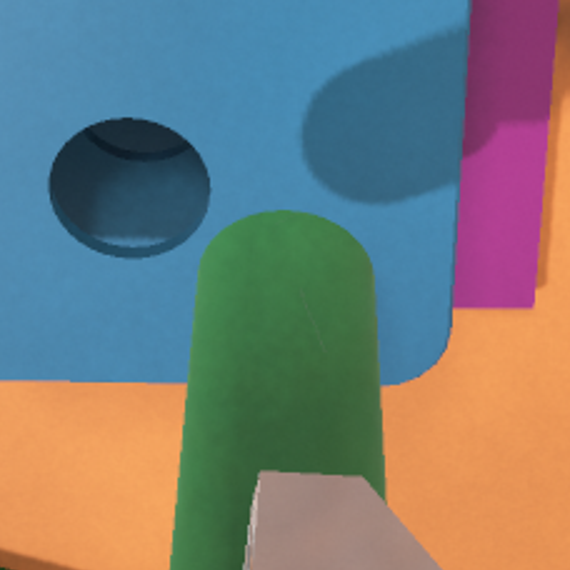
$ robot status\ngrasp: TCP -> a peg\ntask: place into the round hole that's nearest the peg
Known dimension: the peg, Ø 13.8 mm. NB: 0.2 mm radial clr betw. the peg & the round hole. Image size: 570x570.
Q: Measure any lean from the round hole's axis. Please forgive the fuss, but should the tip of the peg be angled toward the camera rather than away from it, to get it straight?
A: No

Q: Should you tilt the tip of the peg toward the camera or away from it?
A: away

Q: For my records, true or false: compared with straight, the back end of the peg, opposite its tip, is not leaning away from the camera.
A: False

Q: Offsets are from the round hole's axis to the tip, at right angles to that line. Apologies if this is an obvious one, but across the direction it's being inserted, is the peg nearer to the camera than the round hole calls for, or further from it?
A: nearer

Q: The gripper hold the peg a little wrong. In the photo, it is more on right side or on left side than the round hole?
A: Right side

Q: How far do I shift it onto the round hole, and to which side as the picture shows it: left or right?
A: 13.3 mm to the left

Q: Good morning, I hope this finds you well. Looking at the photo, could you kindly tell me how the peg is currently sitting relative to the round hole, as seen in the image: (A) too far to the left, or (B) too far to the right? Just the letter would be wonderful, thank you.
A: B
